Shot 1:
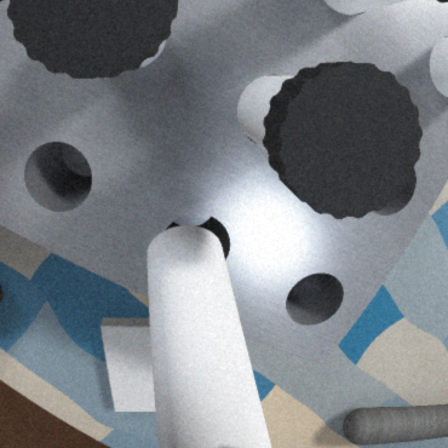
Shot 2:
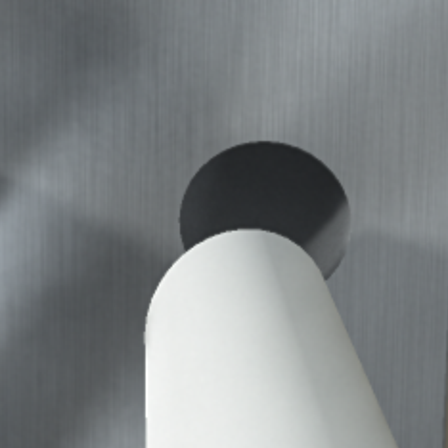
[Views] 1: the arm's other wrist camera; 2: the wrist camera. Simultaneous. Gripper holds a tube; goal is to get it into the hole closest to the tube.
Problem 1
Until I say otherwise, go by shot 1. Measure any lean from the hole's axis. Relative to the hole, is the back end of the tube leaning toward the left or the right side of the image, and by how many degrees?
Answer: Toward the right side, 2 degrees
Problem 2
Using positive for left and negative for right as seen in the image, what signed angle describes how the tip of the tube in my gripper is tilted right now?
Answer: 2°
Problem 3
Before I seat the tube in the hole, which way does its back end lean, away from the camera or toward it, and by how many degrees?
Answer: Away from the camera, by 18 degrees.
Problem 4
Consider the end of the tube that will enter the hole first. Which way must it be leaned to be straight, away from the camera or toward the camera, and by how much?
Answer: Away from the camera, 18°
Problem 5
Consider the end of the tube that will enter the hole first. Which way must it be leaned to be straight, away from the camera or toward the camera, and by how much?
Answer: Away from the camera, 18°
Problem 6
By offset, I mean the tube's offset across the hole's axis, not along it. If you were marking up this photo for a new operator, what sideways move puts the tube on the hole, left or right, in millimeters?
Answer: Right, 3.1 mm
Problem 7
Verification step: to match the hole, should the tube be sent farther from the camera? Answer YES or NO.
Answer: YES
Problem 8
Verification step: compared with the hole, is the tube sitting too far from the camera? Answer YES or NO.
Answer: NO
